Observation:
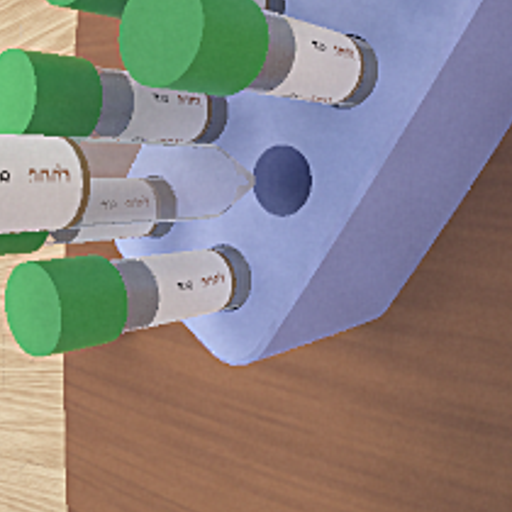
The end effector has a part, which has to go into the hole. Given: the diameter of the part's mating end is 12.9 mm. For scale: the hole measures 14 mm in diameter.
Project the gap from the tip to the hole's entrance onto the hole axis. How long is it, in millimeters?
9.5 mm
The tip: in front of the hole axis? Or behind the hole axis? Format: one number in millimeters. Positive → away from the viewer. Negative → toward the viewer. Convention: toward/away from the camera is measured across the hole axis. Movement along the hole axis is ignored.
0.9
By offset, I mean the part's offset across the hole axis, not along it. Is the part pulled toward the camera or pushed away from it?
pushed
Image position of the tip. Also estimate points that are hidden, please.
[248, 180]
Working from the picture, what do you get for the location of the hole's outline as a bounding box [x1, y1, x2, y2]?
[252, 144, 311, 216]
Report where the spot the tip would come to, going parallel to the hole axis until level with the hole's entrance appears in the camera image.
[277, 180]
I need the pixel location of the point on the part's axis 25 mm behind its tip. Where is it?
[153, 182]
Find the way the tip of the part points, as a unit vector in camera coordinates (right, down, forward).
[0.59, 0.00, 0.81]
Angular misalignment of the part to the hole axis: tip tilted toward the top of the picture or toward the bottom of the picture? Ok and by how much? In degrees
0 deg
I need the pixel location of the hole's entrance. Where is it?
[281, 180]
